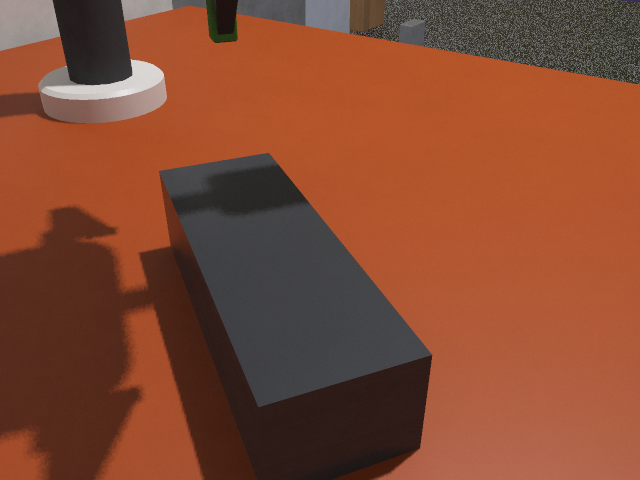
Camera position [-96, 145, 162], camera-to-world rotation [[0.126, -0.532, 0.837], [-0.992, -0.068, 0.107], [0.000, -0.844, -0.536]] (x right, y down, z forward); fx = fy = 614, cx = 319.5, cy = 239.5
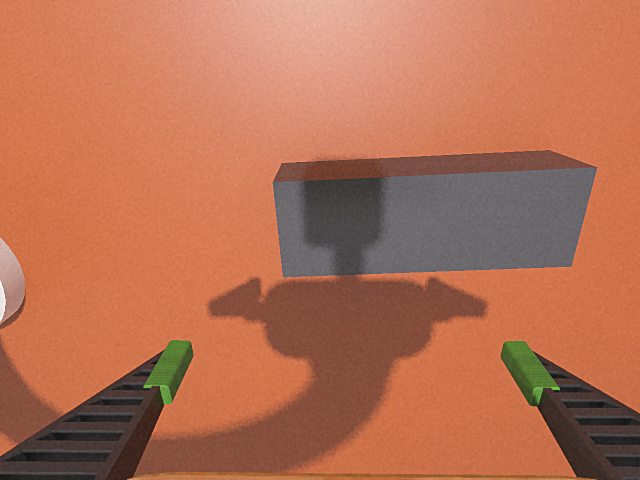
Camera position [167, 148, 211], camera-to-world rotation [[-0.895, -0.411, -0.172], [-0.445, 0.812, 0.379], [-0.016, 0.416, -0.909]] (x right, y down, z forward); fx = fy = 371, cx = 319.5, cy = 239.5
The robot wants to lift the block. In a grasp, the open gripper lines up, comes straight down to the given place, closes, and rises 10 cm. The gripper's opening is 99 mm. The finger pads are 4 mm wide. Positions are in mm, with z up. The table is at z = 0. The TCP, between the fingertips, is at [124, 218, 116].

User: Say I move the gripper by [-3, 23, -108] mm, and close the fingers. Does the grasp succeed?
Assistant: No

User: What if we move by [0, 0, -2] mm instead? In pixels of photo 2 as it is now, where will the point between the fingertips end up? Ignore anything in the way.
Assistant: [345, 344]

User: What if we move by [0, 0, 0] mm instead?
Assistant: [346, 348]

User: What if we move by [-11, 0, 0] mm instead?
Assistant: [376, 361]

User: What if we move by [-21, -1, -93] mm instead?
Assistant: [372, 248]
